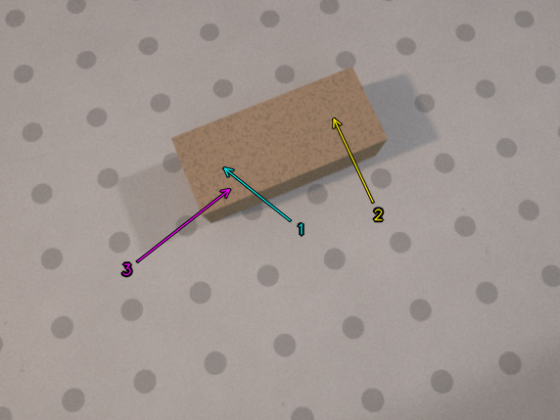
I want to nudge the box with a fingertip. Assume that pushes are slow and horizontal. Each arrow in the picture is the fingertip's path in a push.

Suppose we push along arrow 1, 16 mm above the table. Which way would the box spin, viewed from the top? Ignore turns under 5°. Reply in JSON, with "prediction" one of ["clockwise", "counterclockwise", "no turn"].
{"prediction": "clockwise"}
